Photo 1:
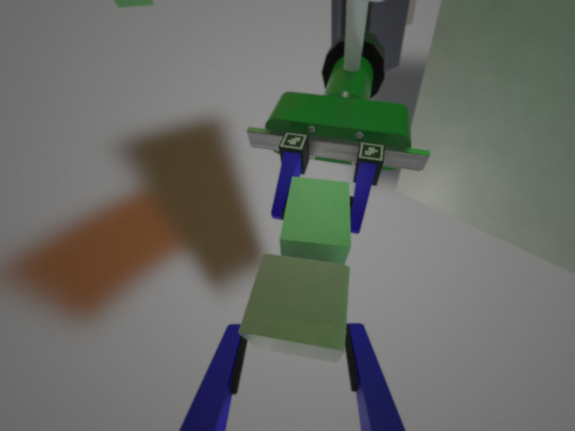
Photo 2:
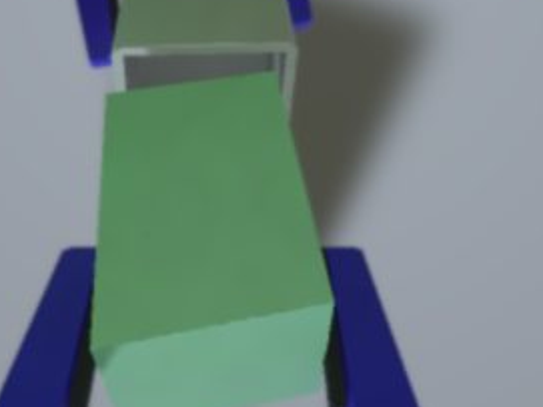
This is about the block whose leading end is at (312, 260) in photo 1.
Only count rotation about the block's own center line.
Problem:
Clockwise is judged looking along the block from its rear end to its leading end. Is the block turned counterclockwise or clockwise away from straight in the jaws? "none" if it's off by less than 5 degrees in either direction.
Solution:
none
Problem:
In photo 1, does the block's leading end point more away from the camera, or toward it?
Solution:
toward
